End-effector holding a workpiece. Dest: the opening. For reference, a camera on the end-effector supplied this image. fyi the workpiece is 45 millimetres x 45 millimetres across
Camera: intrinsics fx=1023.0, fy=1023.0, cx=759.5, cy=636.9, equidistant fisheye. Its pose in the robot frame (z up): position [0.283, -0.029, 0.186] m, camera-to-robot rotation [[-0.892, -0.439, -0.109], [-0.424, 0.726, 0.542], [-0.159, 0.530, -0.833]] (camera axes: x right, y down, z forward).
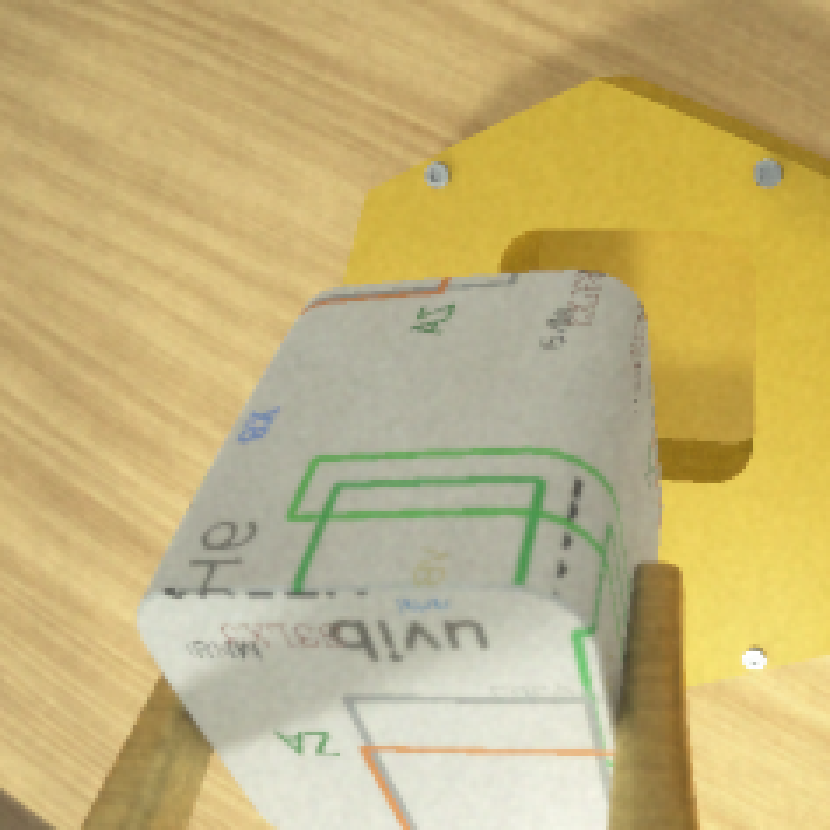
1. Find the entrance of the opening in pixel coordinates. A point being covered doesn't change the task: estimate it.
(625, 358)
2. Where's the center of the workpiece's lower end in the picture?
(486, 423)
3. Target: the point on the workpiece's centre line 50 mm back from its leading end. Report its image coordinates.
(396, 738)
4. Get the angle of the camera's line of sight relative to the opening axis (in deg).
24 deg
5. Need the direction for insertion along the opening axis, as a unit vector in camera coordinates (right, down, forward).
[0.16, -0.53, 0.83]
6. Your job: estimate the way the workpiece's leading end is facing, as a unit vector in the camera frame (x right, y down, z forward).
[0.00, -0.76, 0.65]
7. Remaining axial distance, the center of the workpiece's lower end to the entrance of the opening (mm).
53.2 mm
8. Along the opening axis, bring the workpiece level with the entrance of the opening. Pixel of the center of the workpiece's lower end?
(604, 318)
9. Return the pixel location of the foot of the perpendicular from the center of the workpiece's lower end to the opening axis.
(516, 475)
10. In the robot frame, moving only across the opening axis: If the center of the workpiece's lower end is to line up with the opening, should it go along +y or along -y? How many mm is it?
+y, 5.1 mm
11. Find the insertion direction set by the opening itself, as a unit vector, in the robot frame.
[0.00, 0.00, -1.00]
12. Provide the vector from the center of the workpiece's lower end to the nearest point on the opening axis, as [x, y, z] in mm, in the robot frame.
[-6.3, 5.1, 0.0]
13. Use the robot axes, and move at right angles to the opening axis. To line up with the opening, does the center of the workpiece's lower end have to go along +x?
no
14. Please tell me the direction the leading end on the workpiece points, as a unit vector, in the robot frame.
[0.26, -0.20, -0.94]
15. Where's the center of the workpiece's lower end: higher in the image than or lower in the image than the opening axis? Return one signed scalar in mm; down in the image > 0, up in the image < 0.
-7.3
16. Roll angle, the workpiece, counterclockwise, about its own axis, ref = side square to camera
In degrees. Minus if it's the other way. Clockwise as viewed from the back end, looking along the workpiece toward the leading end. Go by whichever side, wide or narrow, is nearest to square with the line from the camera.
24
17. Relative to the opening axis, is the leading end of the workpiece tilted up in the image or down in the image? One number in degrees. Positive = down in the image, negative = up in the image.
-17
